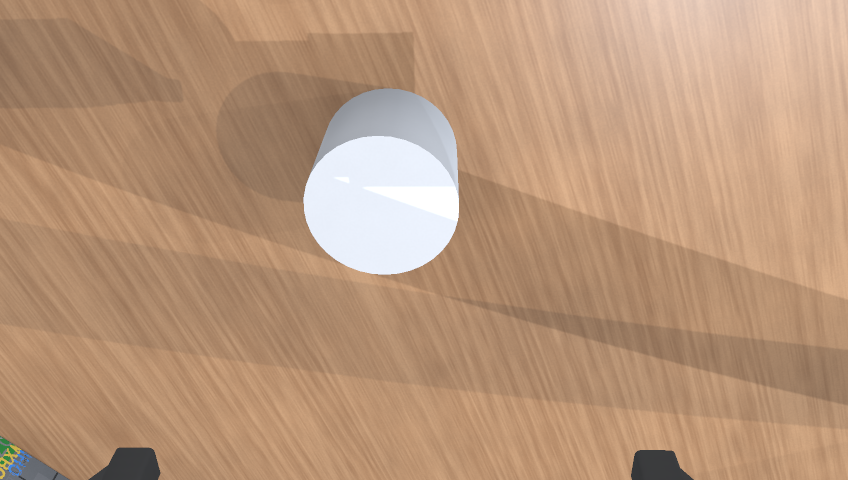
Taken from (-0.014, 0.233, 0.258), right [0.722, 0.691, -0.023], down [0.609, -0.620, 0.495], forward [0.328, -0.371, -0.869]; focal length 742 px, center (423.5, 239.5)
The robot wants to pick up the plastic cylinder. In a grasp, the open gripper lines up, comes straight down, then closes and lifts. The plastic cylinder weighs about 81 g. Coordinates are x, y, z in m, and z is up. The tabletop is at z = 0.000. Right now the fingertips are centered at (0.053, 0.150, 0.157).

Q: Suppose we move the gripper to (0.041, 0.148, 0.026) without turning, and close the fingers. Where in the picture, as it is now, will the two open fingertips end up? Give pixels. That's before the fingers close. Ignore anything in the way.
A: (251, 157) and (517, 155)

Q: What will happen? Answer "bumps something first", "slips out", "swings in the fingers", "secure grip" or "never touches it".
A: secure grip

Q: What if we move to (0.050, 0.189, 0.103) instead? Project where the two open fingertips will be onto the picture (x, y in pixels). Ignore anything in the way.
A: (315, 195) and (704, 193)
